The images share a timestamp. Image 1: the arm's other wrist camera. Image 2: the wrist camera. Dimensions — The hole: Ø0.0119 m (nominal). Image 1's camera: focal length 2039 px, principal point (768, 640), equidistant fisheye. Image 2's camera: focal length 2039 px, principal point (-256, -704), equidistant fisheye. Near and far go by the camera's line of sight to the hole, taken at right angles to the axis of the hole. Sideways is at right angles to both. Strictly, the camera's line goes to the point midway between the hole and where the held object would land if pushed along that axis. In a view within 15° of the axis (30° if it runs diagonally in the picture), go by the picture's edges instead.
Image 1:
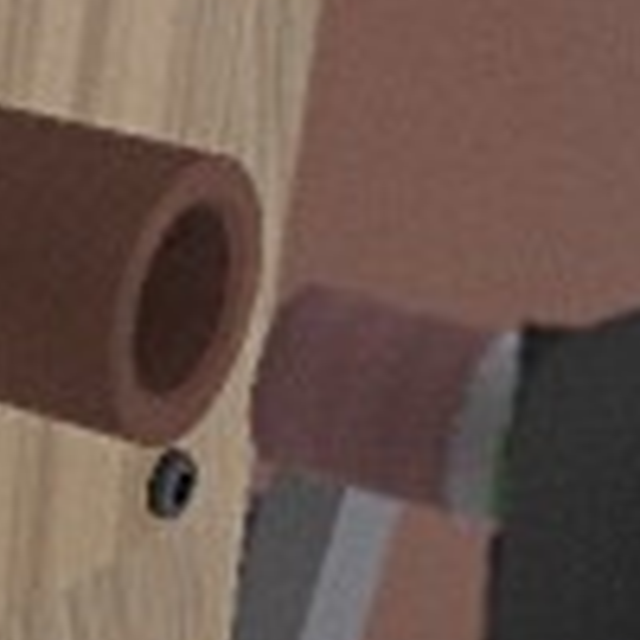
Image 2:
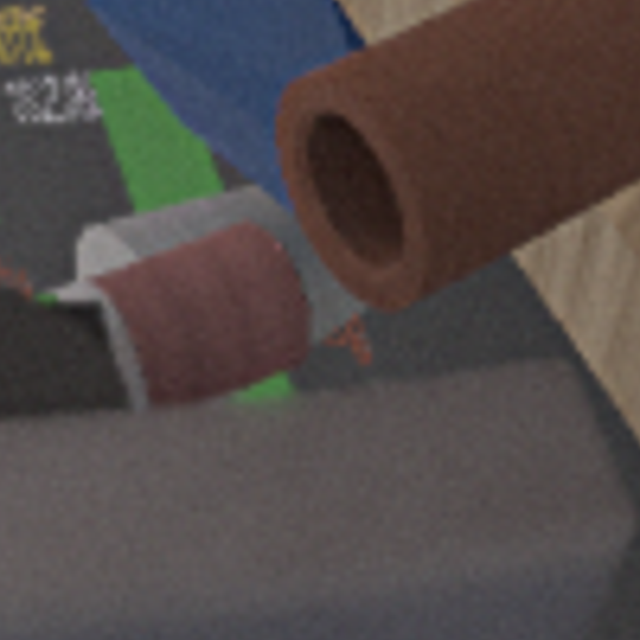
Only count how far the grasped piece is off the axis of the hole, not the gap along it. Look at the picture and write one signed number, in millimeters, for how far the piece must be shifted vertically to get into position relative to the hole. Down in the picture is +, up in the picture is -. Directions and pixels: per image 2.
-4 mm

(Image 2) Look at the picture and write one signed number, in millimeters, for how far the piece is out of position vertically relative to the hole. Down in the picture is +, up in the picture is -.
+4 mm

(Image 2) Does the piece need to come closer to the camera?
No.

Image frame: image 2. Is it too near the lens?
Yes
